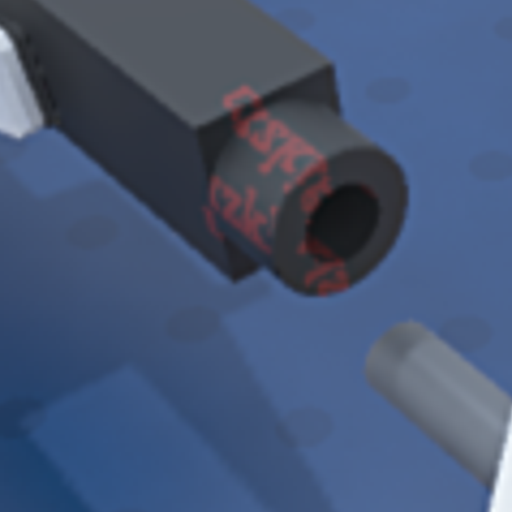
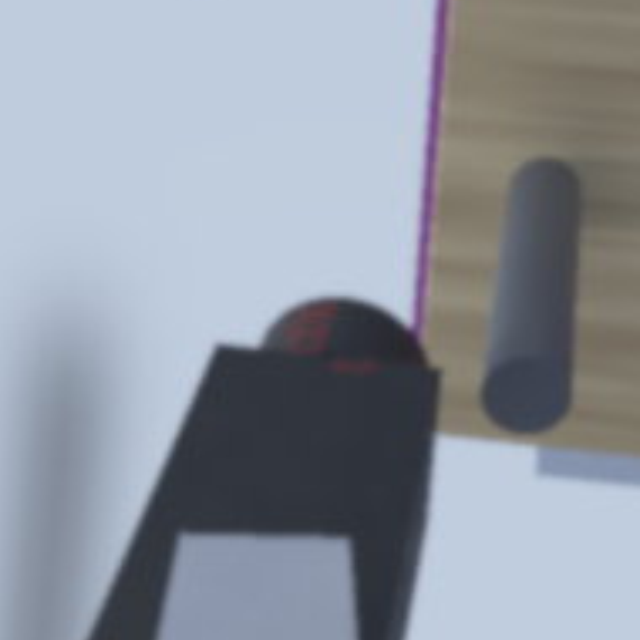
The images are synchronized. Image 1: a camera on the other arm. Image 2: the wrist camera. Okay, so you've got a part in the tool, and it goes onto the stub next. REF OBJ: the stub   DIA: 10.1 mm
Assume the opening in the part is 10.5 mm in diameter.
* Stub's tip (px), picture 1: (397, 356)
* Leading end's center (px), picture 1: (342, 224)
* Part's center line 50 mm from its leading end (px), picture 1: (107, 35)
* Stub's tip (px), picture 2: (526, 396)
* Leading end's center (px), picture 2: (343, 376)
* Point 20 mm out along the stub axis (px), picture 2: (516, 504)
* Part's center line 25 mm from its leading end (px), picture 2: (303, 510)
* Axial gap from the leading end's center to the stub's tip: 3.4 mm
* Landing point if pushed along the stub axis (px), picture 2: (347, 359)
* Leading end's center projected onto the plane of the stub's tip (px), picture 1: (360, 238)
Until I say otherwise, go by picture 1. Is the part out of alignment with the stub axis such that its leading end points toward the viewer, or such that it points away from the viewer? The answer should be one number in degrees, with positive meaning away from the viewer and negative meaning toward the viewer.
1
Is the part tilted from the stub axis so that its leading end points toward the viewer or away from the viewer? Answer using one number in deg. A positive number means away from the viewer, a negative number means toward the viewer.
1
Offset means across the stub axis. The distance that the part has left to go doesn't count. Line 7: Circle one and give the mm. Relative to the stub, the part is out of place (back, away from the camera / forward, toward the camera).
Forward, toward the camera, 18.3 mm
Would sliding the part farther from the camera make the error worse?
No
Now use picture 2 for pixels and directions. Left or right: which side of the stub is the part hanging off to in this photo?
left
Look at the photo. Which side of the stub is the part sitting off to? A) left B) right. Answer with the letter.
A
